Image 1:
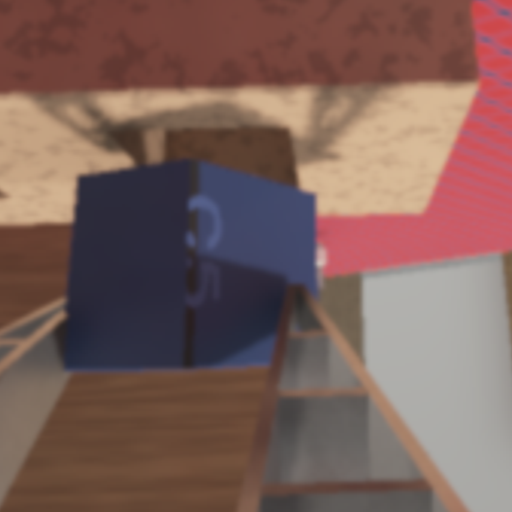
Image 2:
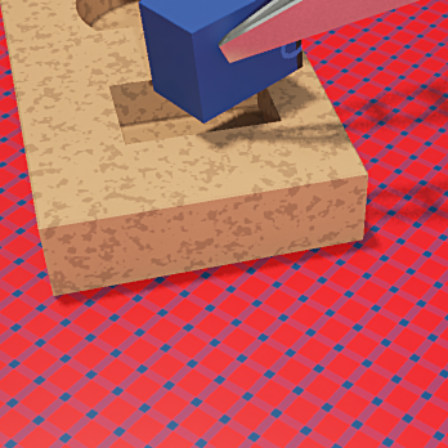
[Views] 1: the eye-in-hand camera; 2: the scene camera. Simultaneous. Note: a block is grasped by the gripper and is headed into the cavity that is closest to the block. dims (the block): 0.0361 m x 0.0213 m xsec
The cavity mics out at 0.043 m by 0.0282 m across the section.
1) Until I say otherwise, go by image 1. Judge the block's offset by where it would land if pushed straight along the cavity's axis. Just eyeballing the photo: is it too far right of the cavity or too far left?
It's too far left.
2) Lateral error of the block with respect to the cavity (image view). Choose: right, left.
Left
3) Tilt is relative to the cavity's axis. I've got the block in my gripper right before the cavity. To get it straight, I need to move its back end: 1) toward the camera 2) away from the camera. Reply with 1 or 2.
1
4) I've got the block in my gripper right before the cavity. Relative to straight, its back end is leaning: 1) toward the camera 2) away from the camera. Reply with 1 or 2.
2
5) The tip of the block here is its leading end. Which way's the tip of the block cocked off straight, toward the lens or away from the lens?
Toward
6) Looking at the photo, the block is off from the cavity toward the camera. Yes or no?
Yes
